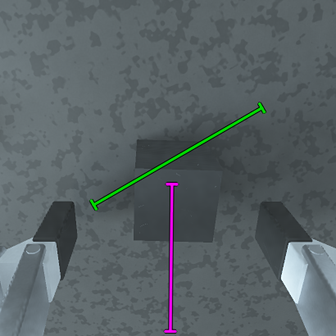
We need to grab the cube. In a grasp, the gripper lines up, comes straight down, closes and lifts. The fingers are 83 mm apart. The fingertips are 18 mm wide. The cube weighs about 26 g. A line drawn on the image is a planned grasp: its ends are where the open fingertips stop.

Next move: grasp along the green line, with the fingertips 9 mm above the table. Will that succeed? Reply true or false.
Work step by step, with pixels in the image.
Open fingertips: (93, 204) and (261, 107)
Way in: clear.
The fingers overlap it by 22 mm from their tips.
Width at the pads: 39 mm
Once gripped, the pads press on it about 15° from head-on.
Weight: about 26 g
Center of mass: (172, 187), 8 mm horizontally from the middle of where it's gripped
The pads can hold that.
Answer: true
